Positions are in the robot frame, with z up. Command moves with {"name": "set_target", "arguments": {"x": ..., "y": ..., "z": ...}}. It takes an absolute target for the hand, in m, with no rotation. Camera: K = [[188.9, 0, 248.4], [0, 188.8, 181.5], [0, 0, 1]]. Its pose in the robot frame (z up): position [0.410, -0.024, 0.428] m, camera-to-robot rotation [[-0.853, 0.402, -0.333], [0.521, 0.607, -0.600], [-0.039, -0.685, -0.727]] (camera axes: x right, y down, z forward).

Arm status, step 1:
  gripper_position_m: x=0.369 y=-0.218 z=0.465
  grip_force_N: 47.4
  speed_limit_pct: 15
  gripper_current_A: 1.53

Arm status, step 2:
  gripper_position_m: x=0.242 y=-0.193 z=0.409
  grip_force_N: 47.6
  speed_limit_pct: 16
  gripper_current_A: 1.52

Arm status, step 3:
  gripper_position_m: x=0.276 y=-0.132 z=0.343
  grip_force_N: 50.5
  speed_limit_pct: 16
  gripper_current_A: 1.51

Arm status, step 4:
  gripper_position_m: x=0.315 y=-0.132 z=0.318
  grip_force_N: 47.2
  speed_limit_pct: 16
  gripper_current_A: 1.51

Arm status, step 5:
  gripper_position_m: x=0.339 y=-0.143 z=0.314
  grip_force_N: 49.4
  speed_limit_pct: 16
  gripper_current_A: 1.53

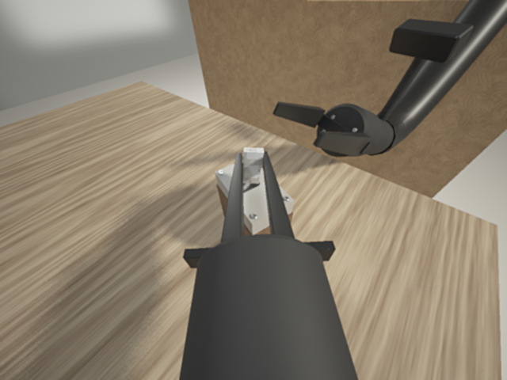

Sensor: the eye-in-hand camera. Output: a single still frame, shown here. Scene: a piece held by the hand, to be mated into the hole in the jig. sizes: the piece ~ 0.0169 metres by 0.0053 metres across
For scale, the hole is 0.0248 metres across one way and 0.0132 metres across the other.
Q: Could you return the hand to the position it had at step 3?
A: {"name": "set_target", "arguments": {"x": 0.276, "y": -0.132, "z": 0.343}}

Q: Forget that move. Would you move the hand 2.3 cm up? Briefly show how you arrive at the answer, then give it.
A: Now at x=0.339 y=-0.143 z=0.314
Move by x=0.000 y=0.000 z=0.023
x: 0.339 + 0.000 = 0.339
y: -0.143 + 0.000 = -0.143
z: 0.314 + 0.023 = 0.337
Answer: {"name": "set_target", "arguments": {"x": 0.339, "y": -0.143, "z": 0.337}}

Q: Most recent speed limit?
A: 16%
